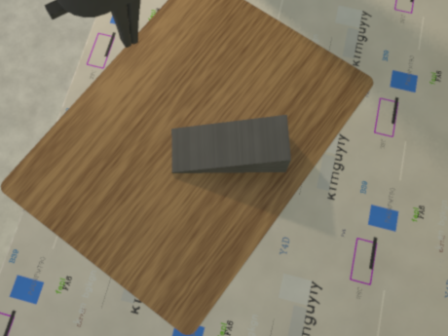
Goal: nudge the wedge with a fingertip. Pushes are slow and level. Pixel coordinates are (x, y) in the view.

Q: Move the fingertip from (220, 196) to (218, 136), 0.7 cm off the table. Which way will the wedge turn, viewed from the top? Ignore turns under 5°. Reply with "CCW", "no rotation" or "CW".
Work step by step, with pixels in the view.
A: In the view, it goes mostly up.
The center of mass is at (244, 146).
The push's line passes left of the center of mass.
Pushing up, left of the center of mass, turns it clockwise.
Answer: CW
